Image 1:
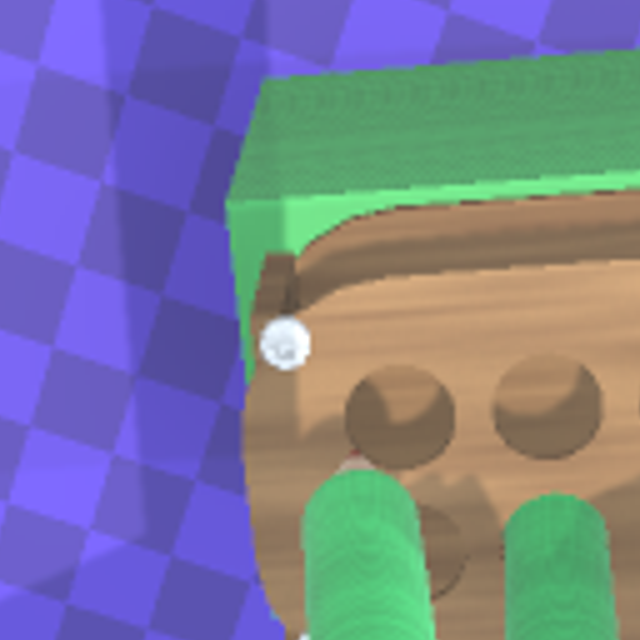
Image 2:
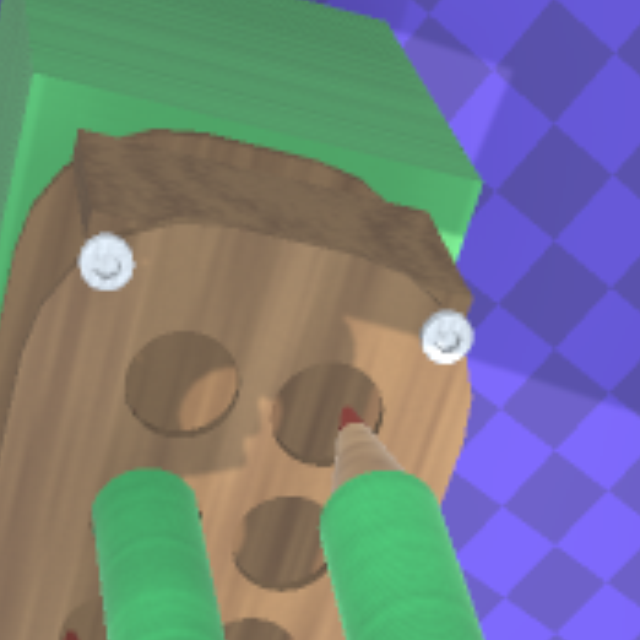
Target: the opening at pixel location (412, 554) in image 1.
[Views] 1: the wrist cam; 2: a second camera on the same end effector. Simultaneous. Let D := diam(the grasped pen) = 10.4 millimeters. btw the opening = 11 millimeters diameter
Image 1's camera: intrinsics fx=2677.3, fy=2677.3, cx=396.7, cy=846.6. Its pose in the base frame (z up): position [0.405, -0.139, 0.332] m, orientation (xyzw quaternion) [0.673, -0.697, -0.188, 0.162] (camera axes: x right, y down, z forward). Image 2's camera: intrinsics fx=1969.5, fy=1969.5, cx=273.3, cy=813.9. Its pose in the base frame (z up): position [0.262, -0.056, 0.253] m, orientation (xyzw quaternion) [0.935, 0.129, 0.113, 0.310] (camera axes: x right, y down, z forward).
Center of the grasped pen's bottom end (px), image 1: (354,455)
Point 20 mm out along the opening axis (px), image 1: (407,636)
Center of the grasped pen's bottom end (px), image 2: (347,411)
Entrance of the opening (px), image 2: (182,385)
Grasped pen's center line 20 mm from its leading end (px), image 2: (382,533)
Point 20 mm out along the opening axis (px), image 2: (204,487)
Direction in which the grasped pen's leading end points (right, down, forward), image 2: [-0.12, -0.66, 0.74]
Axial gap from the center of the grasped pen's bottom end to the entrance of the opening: 7.9 mm
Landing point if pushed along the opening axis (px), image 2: (333,374)
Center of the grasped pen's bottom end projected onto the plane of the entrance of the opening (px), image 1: (357,427)
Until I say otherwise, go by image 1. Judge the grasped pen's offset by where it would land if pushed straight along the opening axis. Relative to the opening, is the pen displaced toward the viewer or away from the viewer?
Toward the viewer
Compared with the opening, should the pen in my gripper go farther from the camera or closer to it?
It should go farther from the camera.
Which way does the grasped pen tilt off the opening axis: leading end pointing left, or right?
Left
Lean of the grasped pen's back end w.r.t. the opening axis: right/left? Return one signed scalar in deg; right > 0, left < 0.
4
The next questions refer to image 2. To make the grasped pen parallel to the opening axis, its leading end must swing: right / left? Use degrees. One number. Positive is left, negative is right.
1
